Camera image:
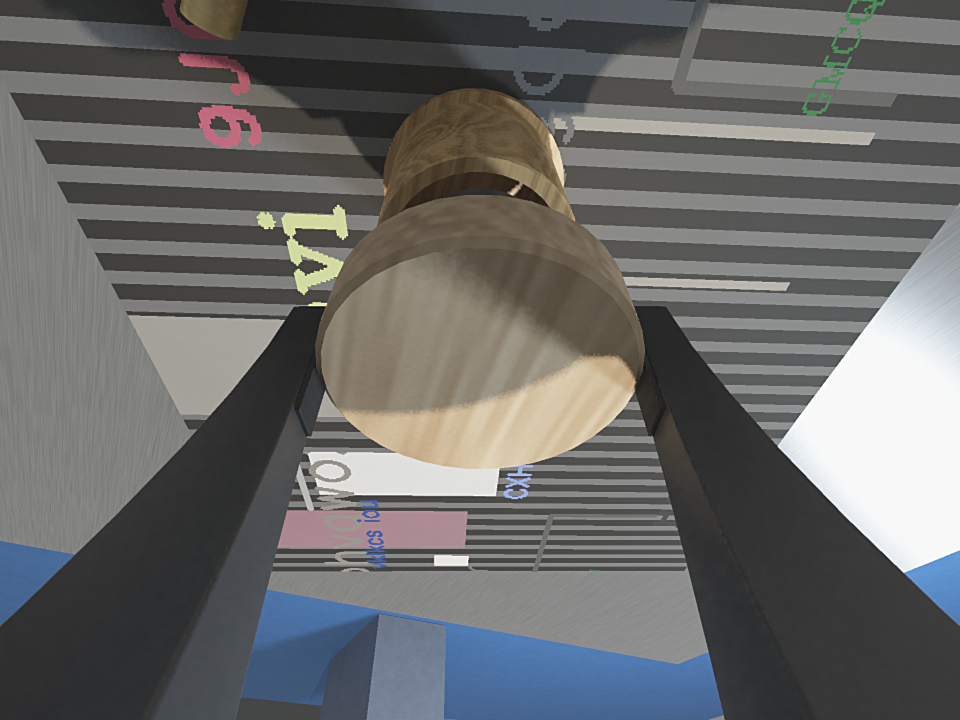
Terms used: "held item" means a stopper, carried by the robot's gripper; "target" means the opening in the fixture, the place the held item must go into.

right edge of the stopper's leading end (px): [554, 257]

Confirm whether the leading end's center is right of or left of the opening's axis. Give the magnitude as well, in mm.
1 mm right
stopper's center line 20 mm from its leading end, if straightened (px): [483, 325]
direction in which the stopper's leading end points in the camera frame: [0.00, -0.70, 0.71]
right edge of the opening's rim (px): [563, 254]
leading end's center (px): [479, 259]
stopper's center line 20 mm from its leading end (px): [479, 329]

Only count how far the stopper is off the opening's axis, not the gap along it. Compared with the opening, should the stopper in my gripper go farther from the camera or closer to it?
It should go farther from the camera.

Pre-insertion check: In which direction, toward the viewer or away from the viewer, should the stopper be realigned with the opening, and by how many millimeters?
Away from the viewer, 1 mm
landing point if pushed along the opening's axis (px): [479, 253]
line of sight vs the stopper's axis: 33°

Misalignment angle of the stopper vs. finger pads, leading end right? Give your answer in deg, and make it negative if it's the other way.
0

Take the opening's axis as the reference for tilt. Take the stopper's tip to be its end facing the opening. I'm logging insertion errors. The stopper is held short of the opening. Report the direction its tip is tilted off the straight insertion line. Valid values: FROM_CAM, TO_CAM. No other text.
TO_CAM

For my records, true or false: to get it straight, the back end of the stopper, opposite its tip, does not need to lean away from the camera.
True
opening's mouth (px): [476, 258]

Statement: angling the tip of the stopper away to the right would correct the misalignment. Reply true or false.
false
